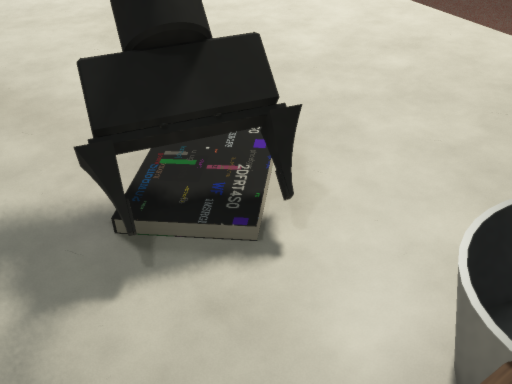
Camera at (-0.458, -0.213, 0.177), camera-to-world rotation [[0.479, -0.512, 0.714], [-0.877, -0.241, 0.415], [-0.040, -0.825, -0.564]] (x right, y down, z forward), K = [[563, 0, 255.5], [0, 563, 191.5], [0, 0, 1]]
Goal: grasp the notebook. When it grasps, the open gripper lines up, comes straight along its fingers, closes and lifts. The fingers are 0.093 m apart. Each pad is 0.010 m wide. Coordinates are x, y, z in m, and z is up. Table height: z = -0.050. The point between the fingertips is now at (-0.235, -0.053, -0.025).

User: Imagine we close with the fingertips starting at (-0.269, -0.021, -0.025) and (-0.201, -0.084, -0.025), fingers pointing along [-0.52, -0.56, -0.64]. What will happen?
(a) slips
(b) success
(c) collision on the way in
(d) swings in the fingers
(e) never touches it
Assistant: e
